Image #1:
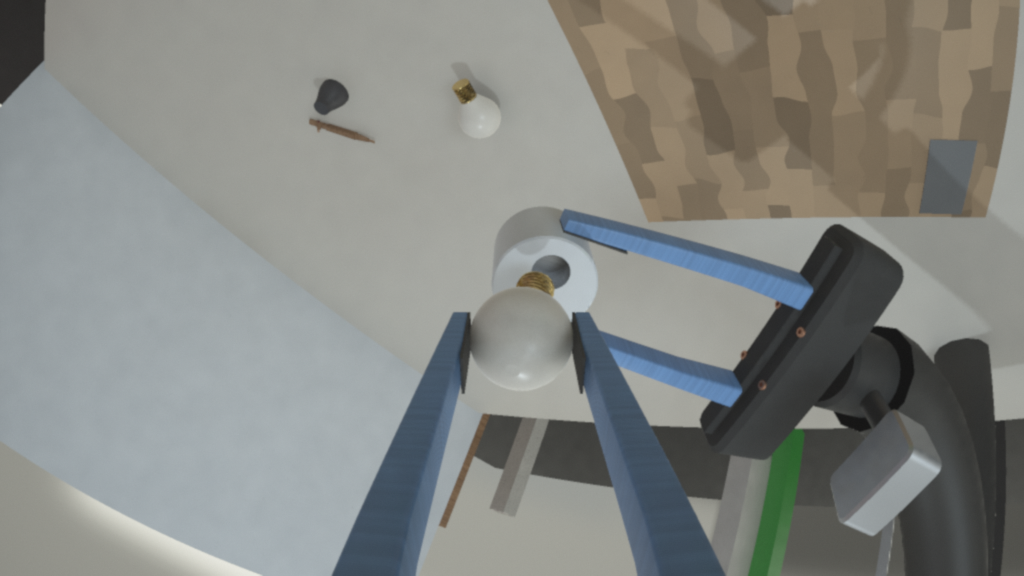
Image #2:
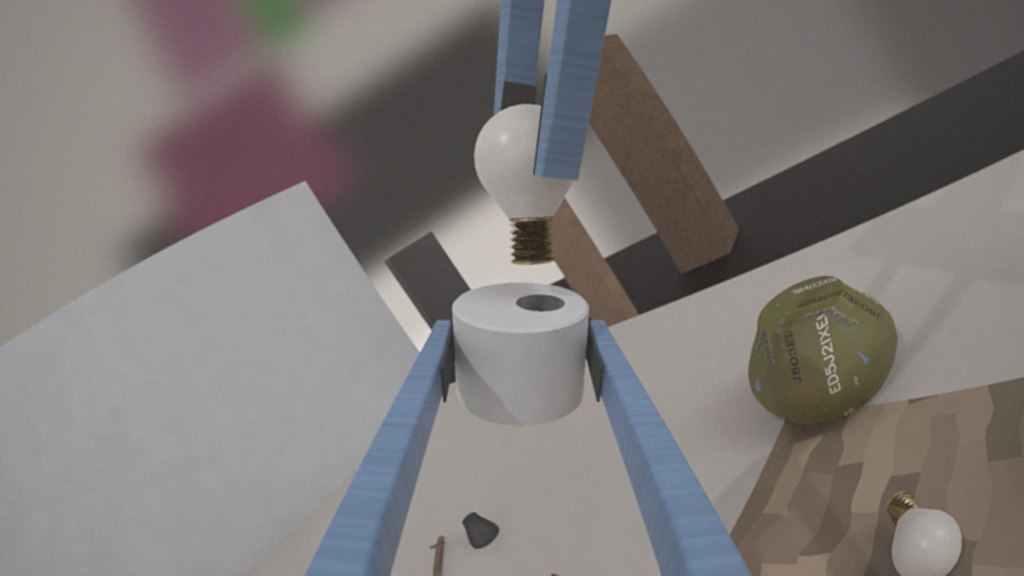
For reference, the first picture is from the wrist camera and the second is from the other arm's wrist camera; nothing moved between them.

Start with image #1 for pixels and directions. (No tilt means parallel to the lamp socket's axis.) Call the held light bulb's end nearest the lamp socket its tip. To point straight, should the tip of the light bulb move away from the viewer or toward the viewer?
toward
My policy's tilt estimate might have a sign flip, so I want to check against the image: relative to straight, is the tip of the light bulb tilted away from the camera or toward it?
The tip is tilted away from the camera.
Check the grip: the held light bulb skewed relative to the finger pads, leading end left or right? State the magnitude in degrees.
10° right
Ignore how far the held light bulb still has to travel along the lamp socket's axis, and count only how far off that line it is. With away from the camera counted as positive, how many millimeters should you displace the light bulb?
0.7 mm
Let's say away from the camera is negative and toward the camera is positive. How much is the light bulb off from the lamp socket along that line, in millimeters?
+0.7 mm
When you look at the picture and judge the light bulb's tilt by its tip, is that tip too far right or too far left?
The tip is too far right.
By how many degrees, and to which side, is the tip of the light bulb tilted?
10° to the right
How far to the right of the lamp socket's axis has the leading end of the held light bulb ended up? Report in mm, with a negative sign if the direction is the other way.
-6.2
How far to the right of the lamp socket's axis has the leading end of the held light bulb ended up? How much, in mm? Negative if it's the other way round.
-6.2
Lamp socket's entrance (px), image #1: (550, 272)
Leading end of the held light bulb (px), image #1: (535, 287)
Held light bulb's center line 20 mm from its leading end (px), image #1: (527, 317)
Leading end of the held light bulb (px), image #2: (532, 262)
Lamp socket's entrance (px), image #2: (540, 302)
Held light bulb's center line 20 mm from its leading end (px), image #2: (529, 197)
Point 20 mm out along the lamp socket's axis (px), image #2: (541, 238)
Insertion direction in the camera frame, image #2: [0.00, 0.95, 0.32]
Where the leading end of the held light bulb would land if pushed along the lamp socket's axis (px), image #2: (532, 296)
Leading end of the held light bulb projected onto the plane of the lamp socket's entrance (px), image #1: (534, 272)
